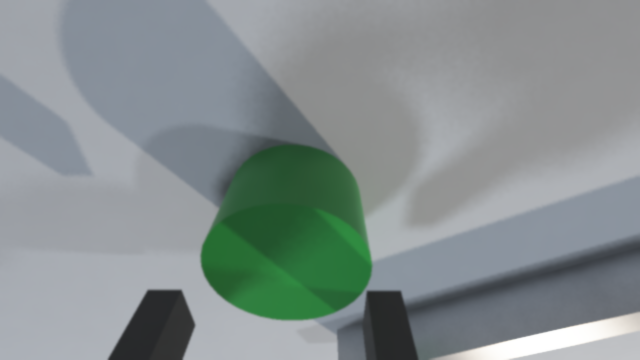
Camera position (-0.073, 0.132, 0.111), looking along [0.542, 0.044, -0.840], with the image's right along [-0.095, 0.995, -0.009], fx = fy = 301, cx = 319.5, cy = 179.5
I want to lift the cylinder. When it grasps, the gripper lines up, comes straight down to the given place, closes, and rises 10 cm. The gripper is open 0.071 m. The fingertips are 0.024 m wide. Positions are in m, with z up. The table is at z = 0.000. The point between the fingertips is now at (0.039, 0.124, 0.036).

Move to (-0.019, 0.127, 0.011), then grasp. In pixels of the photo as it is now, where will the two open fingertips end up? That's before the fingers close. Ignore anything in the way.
(201, 152) and (391, 152)

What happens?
It slips out as the fingers close.

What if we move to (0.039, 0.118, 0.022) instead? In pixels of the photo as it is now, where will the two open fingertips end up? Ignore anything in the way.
(187, 277) and (347, 278)

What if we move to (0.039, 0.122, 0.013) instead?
(202, 262) and (352, 262)

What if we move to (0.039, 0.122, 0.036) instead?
(182, 306) and (357, 307)

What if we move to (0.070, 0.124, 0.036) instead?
(198, 347) and (352, 348)

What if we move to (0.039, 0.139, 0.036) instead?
(224, 309) and (398, 310)

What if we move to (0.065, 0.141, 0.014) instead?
(244, 301) and (381, 301)
